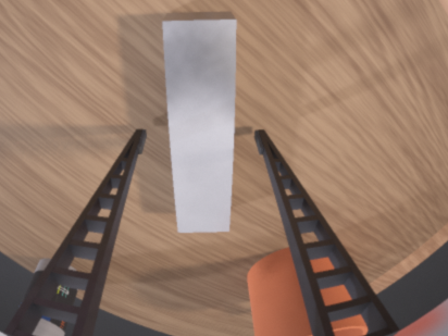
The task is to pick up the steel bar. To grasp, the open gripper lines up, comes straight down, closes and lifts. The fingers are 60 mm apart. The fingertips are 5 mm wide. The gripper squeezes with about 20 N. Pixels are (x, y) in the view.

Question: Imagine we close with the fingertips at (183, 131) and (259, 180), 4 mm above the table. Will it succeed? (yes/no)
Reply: no
